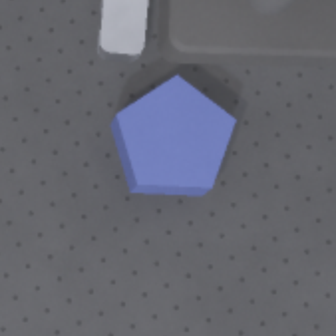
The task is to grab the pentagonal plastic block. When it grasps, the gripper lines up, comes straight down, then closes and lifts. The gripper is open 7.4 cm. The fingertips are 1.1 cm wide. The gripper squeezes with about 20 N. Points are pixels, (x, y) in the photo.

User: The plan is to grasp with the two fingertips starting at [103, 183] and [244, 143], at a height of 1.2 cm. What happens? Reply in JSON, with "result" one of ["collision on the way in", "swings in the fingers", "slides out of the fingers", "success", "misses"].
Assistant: {"result": "success"}
